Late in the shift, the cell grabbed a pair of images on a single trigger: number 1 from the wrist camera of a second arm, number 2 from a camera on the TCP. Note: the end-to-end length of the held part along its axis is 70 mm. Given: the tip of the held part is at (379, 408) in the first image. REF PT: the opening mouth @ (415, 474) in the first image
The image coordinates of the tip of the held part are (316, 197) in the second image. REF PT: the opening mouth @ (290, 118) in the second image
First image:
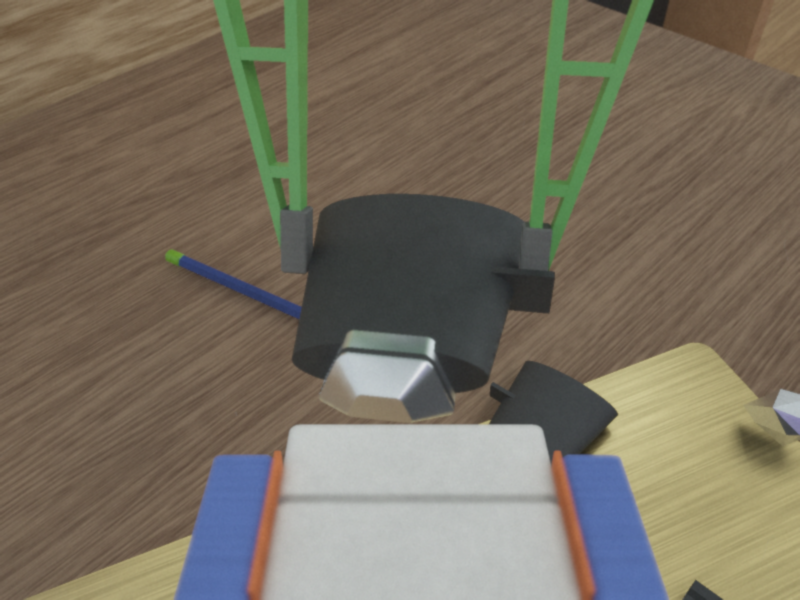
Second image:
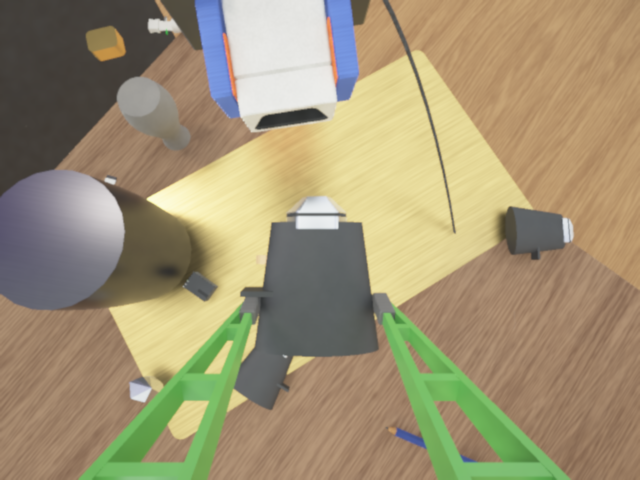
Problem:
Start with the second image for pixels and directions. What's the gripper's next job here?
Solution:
Swing the held part's tail end 8° right and 2° farther from the camera, pivoting on its leading end. Shift the held part 6.1 mm left and 15.6 mm closer to the camera. Then push it straight in.
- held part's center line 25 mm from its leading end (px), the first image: (398, 327)
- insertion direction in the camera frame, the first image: [0.00, 0.57, -0.82]
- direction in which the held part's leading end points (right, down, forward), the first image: [-0.15, 0.59, -0.79]
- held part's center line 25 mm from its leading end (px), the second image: (316, 252)
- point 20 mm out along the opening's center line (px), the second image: (298, 170)
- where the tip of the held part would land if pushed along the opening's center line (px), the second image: (306, 128)
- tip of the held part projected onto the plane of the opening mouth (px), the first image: (374, 541)
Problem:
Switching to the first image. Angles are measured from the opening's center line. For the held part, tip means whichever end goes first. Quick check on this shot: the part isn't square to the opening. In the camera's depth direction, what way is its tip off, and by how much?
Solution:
Away from the camera, 2°
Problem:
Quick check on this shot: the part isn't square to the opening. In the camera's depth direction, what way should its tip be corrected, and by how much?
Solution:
Toward the camera, 2°
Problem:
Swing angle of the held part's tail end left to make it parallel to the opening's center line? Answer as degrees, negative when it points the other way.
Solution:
8
